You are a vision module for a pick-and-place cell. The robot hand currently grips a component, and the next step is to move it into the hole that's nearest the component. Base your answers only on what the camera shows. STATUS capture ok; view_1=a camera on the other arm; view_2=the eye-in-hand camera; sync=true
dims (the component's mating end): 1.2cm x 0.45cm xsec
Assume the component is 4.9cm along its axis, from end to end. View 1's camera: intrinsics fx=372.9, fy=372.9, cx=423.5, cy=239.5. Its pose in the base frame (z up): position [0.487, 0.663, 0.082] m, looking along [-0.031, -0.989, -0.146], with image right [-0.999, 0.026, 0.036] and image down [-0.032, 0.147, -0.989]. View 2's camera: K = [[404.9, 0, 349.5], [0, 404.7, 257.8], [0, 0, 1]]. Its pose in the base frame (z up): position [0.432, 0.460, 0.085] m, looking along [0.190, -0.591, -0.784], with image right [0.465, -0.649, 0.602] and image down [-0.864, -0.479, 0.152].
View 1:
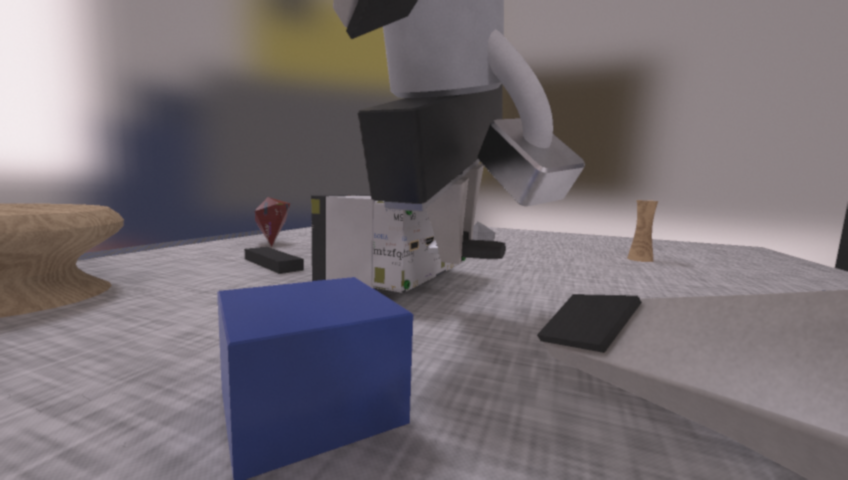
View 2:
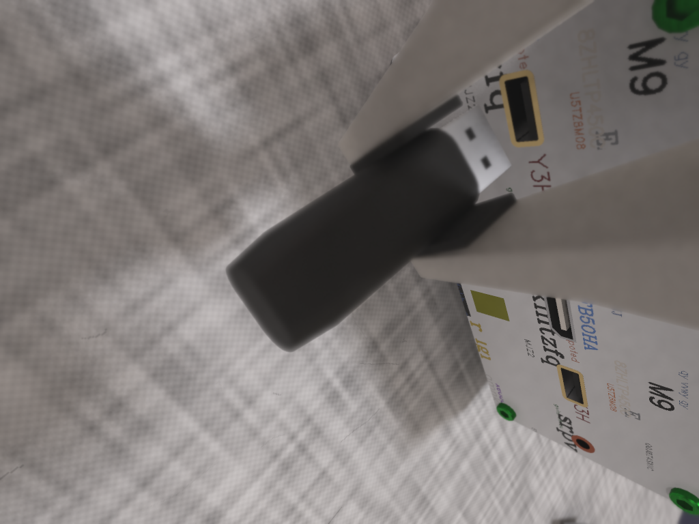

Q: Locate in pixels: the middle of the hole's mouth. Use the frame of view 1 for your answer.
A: [414, 245]

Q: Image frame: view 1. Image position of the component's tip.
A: [431, 246]

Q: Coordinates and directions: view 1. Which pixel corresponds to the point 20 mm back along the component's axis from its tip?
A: [459, 247]

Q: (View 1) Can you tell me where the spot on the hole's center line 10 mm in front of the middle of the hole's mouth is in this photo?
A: [427, 246]

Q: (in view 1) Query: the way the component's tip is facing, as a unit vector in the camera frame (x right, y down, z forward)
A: [-0.89, -0.05, 0.45]

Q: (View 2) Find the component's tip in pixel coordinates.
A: [485, 140]

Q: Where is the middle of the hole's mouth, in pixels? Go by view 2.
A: [521, 110]

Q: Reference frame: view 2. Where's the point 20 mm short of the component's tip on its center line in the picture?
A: [415, 192]

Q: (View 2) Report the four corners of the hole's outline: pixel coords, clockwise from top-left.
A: [504, 80], [527, 75], [538, 140], [516, 142]

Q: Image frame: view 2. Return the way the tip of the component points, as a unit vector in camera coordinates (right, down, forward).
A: [0.69, -0.54, 0.49]

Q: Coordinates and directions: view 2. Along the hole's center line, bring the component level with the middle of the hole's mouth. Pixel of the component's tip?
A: [525, 110]

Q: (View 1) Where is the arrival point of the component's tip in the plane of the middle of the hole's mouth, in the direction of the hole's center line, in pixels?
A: [414, 244]

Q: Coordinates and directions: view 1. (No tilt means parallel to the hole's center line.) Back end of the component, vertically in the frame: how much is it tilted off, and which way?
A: 3°, up

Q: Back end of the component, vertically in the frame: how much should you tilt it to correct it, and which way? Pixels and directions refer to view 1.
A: 3°, down

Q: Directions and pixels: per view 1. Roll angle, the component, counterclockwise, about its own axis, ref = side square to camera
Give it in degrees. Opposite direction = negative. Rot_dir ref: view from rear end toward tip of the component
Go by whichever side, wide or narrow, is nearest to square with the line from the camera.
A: +28

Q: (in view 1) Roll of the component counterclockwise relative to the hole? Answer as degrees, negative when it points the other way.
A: +19

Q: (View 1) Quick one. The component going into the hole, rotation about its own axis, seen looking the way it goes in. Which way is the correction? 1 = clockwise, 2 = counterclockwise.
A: 1

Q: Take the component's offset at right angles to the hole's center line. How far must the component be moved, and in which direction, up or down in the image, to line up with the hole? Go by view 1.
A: 0.7 mm down

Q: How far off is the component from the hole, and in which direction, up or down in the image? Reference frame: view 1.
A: 0.7 mm up

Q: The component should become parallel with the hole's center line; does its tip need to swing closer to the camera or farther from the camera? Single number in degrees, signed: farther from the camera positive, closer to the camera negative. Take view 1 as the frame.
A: -2

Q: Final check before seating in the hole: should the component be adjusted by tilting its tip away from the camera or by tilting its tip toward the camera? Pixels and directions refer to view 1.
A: It should be adjusted by tilting its tip 2° toward the camera.
